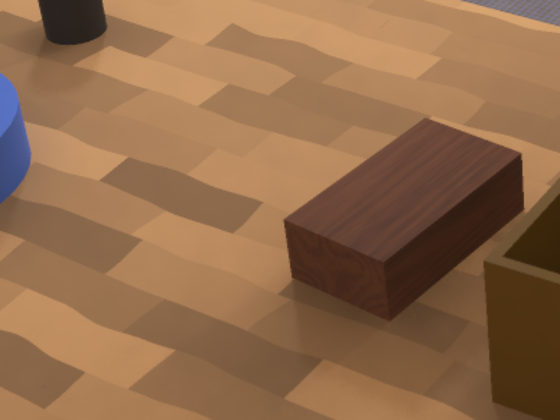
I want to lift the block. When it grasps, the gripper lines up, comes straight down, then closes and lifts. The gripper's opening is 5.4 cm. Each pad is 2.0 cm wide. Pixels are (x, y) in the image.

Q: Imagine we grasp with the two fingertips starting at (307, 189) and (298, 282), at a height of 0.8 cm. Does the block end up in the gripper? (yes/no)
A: no
